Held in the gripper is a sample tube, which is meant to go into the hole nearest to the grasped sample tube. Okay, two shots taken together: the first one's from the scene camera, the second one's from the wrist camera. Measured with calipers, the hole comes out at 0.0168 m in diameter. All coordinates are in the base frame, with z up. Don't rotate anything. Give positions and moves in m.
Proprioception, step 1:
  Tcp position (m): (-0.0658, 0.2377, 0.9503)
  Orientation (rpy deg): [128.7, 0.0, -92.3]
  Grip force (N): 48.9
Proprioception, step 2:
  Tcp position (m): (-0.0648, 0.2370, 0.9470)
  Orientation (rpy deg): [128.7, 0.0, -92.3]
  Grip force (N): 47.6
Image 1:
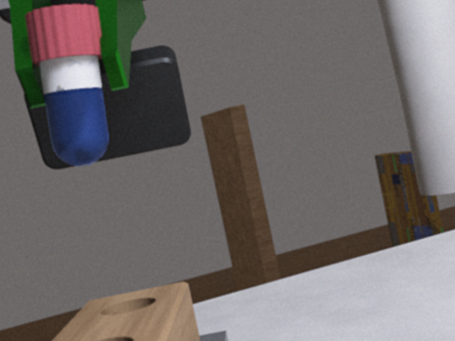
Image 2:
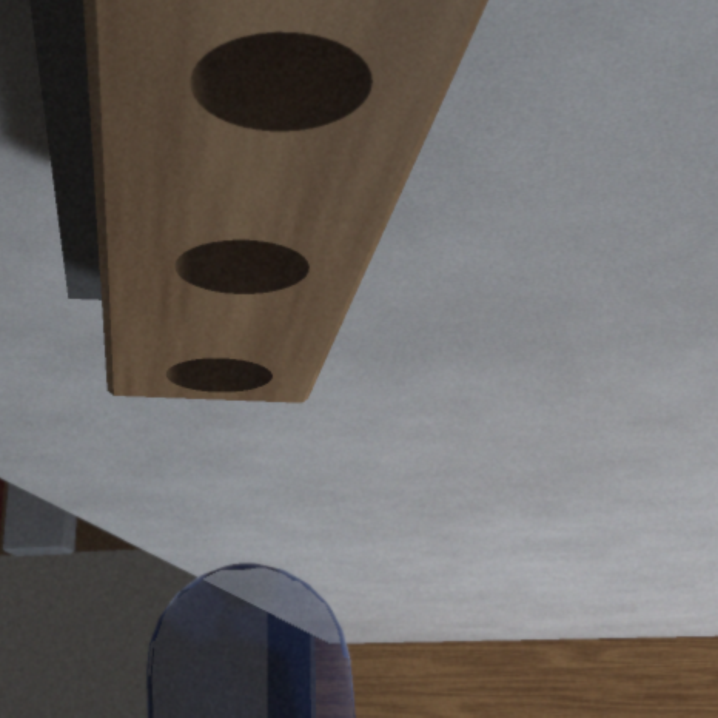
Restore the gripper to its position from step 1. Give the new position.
(-0.0658, 0.2377, 0.9503)
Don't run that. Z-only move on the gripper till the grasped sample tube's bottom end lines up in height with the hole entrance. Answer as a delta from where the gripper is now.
(0.0000, 0.0000, -0.0434)
